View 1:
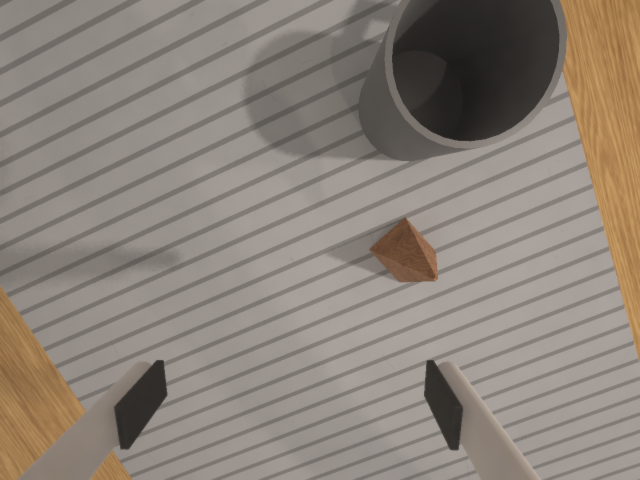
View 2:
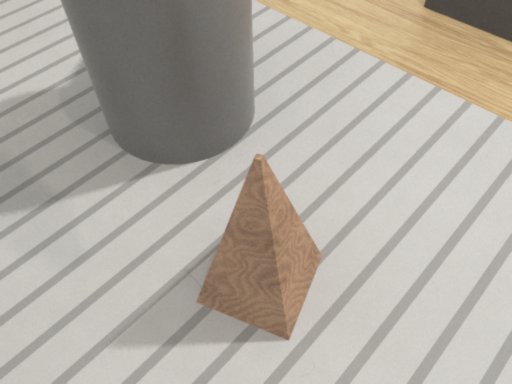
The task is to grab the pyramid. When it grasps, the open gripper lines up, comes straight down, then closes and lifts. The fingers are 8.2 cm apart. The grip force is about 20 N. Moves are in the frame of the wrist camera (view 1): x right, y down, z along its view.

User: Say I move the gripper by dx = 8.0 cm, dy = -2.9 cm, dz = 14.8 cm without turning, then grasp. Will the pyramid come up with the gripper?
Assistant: Yes.

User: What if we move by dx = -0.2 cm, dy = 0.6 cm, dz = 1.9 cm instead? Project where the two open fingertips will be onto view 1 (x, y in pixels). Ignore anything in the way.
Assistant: [187, 369] and [403, 369]

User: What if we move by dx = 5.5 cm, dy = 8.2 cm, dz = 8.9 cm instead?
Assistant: [330, 444] and [463, 444]

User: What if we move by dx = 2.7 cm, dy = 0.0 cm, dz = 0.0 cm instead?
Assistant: [250, 377] and [508, 377]

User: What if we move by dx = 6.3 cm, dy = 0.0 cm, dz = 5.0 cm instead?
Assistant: [349, 329] and [519, 330]
